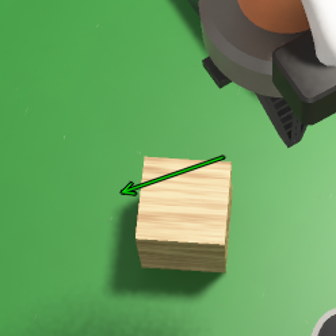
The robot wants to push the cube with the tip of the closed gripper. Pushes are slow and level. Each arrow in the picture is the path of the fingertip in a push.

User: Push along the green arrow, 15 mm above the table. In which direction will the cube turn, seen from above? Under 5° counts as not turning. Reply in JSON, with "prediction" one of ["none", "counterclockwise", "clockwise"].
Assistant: {"prediction": "counterclockwise"}
